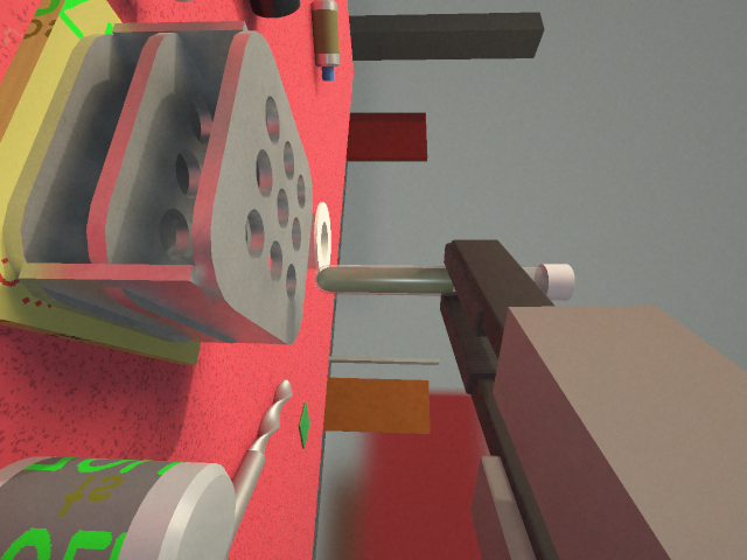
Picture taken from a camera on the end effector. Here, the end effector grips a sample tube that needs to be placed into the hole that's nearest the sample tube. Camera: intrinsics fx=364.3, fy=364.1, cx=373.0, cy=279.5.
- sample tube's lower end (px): (314, 279)
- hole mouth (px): (291, 282)
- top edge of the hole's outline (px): (291, 263)
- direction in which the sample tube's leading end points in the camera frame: [-1.00, -0.01, 0.05]
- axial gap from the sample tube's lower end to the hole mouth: 7 mm
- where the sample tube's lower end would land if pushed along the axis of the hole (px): (291, 278)
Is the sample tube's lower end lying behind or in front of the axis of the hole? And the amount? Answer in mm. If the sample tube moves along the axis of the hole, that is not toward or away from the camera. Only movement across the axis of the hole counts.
0 mm
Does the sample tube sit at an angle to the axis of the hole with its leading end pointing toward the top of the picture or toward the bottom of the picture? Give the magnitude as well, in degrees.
0°
